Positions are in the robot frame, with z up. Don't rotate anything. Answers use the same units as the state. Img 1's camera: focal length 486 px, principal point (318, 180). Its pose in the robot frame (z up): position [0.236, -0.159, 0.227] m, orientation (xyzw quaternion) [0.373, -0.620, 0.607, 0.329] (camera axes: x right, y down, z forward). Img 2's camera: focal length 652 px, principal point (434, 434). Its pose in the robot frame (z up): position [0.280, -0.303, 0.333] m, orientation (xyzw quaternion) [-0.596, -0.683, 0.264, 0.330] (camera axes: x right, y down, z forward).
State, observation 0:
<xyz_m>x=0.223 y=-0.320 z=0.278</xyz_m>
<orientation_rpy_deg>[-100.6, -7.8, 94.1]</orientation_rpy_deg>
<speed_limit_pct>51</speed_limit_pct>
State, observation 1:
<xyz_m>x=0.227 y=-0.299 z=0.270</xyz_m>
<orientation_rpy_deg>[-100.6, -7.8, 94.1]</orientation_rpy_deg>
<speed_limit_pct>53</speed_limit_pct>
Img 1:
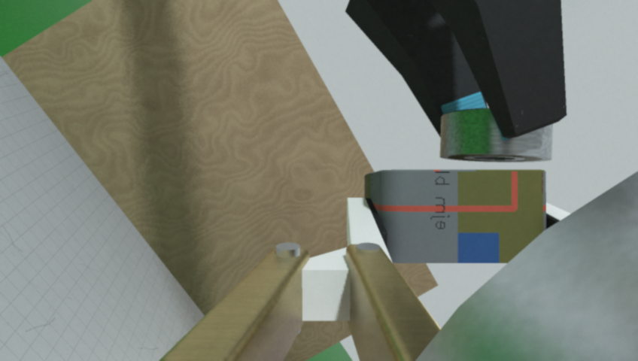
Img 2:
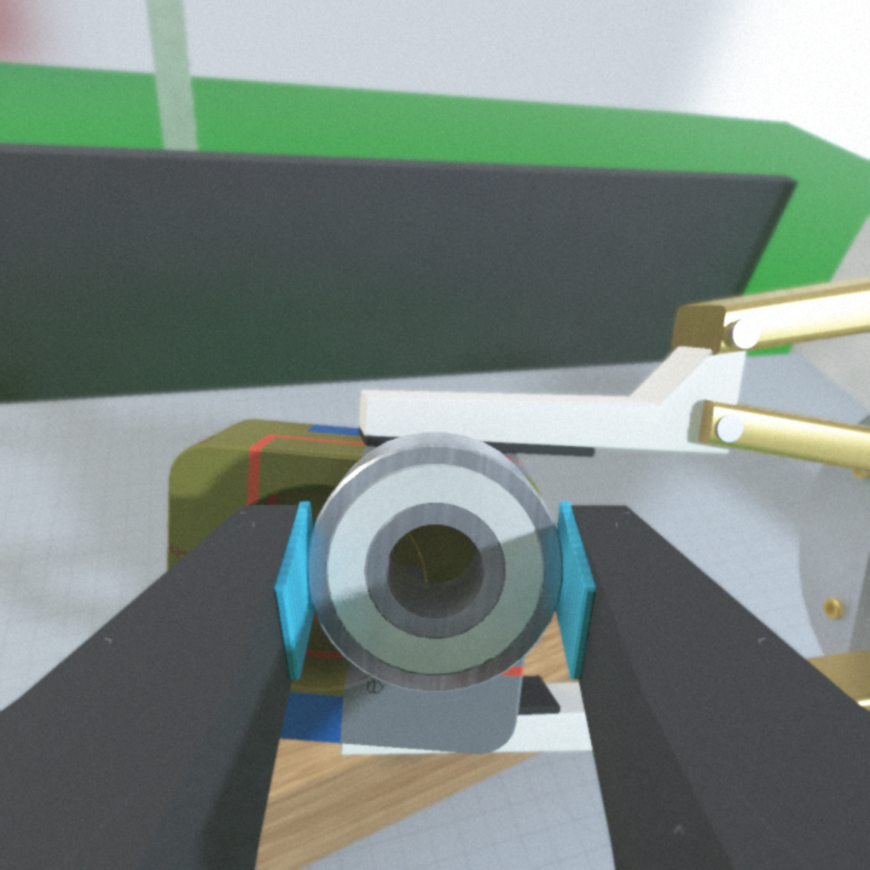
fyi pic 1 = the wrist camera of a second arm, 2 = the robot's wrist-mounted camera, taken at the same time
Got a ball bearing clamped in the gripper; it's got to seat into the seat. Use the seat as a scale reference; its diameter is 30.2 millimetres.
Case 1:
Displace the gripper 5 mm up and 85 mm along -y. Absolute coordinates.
x=0.227 y=-0.384 z=0.275
